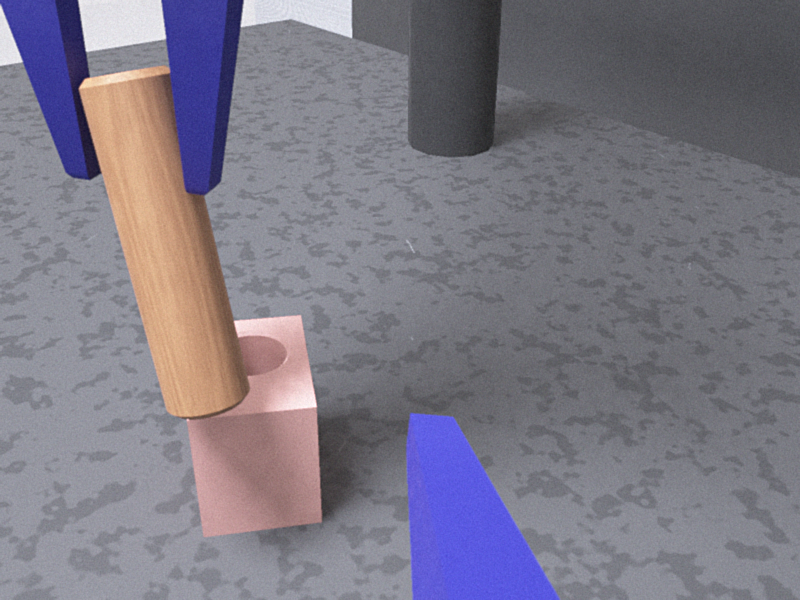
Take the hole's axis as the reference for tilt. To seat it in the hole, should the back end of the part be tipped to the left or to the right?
right

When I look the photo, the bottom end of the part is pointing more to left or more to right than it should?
right

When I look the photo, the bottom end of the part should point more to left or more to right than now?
left

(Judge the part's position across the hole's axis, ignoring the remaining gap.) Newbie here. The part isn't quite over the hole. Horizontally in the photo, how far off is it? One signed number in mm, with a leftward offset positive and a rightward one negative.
+13.3 mm

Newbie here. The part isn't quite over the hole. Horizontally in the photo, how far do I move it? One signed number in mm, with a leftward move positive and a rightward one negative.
-13.3 mm

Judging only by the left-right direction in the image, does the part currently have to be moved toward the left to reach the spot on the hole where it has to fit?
No

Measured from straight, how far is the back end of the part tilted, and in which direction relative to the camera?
15°, away from the camera

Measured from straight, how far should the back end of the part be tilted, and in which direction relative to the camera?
15°, toward the camera

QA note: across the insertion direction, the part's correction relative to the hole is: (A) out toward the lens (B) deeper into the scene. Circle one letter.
B

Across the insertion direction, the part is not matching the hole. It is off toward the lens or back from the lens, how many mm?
Toward the lens, 40.8 mm.
